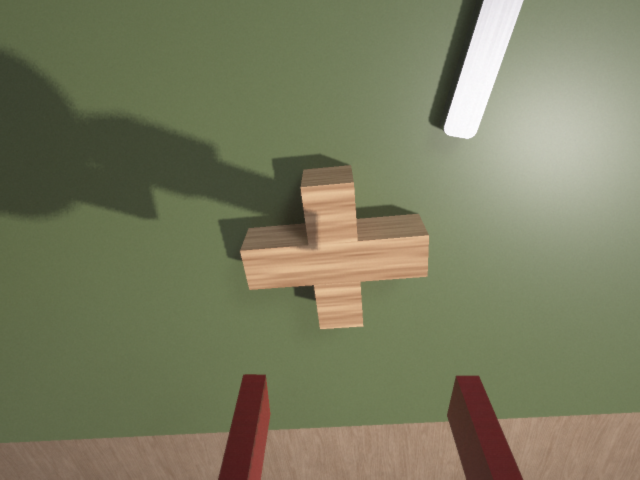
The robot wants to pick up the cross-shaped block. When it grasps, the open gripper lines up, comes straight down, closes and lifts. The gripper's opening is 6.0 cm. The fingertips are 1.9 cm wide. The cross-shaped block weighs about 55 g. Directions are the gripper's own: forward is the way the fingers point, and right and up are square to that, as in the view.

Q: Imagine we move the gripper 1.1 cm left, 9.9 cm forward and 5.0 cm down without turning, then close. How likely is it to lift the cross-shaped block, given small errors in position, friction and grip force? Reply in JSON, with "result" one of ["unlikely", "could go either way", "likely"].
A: {"result": "could go either way"}

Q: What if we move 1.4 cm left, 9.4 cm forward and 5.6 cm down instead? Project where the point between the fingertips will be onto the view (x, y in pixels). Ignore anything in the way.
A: (321, 327)

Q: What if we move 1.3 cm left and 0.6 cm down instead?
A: (320, 404)

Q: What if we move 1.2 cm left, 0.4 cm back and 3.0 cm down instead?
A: (323, 459)

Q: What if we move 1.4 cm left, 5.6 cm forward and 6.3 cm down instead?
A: (320, 385)
